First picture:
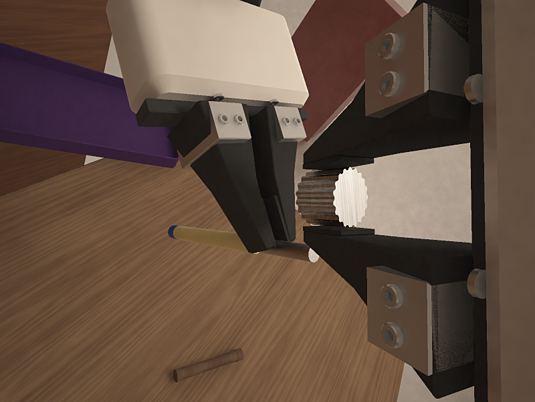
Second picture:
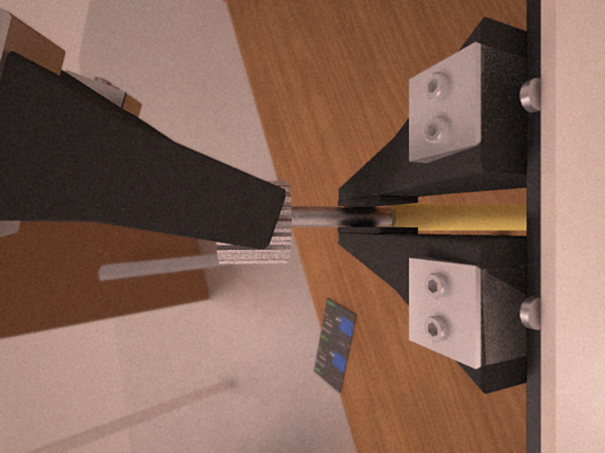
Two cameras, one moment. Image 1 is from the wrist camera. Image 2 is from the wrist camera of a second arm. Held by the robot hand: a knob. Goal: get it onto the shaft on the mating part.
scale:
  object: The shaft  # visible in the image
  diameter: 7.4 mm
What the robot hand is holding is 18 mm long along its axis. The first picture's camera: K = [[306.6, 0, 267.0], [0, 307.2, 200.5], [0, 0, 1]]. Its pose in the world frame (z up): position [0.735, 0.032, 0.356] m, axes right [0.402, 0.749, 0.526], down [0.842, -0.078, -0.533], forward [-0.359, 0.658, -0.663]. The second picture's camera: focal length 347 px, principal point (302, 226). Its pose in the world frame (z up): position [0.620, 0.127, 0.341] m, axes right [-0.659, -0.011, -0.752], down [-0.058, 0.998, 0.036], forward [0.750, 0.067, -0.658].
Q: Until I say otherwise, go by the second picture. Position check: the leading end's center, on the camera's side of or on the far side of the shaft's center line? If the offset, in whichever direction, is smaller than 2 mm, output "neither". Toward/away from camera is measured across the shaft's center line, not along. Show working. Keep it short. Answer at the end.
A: The second picture: leading end at (287, 222), shaft at (282, 216)
The first picture: leading end at (314, 197), shaft at (314, 253)
Let g be the gap along the axis, d the offset away from the second picture's camera, and s the offset downward in the second picture
s ≈ 1.8 mm
In the second picture it looks -1.3 mm out along the axis: 0.99 g + 0.11 d = -1.3
In the first picture it looks -23.1 mm across the axis (down is positive): 0.94 d - 0.33 s = -23.1
Solving: g = 1.3 mm, d = -23.9 mm
=> camera's side
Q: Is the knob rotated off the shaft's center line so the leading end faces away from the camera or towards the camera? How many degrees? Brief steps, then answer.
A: If it were straight, the knob would be seen about 83° from end-on
It's seen about 84° from end-on
Its back end leans 84 - 83 = 1° away from the camera, so its leading end points towards the camera
=> towards, 1 degree
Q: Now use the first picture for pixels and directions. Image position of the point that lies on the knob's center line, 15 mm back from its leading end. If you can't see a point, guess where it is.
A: (344, 197)
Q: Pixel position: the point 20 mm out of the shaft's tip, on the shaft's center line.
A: (355, 260)
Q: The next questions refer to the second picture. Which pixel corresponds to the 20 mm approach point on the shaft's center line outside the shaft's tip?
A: (223, 216)
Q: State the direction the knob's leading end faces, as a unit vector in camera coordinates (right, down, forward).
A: [0.99, 0.00, 0.15]
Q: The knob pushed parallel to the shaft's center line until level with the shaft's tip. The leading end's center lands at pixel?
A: (291, 222)
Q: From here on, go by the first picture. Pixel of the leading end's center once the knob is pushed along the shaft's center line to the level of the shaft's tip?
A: (312, 197)
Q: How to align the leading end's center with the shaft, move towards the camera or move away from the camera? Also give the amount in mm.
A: away, 3.5 mm
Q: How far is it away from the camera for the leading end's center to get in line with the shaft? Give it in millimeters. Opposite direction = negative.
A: 3.5
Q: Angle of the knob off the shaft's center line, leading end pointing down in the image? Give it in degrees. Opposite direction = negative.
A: -1
